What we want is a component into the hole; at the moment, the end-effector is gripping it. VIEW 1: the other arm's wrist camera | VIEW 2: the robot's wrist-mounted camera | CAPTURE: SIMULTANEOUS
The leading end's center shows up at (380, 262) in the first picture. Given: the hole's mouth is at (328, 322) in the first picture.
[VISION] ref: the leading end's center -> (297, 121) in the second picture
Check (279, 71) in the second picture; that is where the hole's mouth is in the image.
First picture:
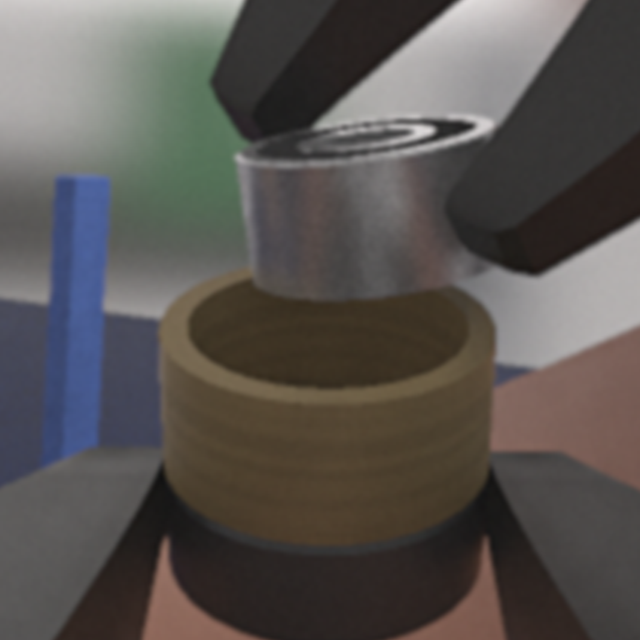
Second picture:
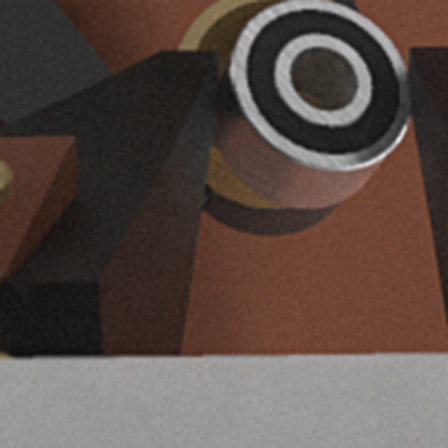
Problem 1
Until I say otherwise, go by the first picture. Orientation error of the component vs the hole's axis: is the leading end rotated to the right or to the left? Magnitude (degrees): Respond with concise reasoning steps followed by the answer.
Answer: Leading end at (380, 262)
10 mm back along its center line: (368, 157)
If it were straight, that would be at (383, 160)
The difference has a component of 14.8 px to the left
At about 10.92 px/mm, that's 14.8 / 10.92 = 1.4 mm
Its rear end leans asin(1.4 / 10) = 8° that way, so its leading end points to the right
=> 8 degrees right
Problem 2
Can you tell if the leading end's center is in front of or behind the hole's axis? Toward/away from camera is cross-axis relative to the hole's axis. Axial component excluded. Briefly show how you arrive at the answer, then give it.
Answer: The first picture: leading end at (380, 262), hole at (328, 322)
The second picture: leading end at (297, 121), hole at (279, 71)
Let g be the gap along the axis, d the offset away from the first picture's camera, and s the offset to the right in the first picture
s ≈ 4.7 mm
In the first picture it looks 5.7 mm out along the axis: 0.91 g + 0.42 d - 0.01 s = 5.7
In the second picture it looks 3.4 mm across the axis (right is positive): 0.78 d - 0.62 s = 3.4
Solving: g = 2.6 mm, d = 8.1 mm
=> behind
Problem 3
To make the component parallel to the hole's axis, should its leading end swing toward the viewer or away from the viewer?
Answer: away
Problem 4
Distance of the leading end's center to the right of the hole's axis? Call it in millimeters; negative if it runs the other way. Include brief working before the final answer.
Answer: Leading end at (380, 262), hole at (328, 322)
Gap along the axis ≈ 2.5 mm
Pushed straight in, it lands at (380, 287)
Its miss has a component of 50.9 px to the right
Scale that way ≈ 10.93 px/mm
Offset = 50.9 / 10.93 = 4.7 mm
=> 4.7
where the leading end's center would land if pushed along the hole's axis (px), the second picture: (295, 129)
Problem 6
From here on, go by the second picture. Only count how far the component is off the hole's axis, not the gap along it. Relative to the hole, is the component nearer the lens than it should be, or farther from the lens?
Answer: Nearer
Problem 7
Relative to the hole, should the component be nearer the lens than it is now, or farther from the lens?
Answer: Farther
